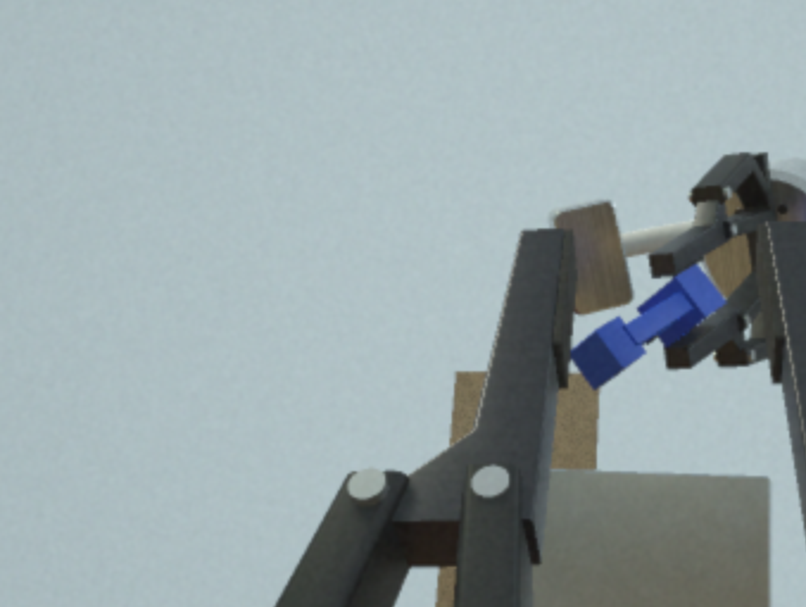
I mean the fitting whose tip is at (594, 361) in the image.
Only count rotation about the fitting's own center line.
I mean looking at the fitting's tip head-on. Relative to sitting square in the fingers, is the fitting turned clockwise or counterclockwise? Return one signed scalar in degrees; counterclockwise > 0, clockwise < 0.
32
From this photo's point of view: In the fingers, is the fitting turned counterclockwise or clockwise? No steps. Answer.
counterclockwise
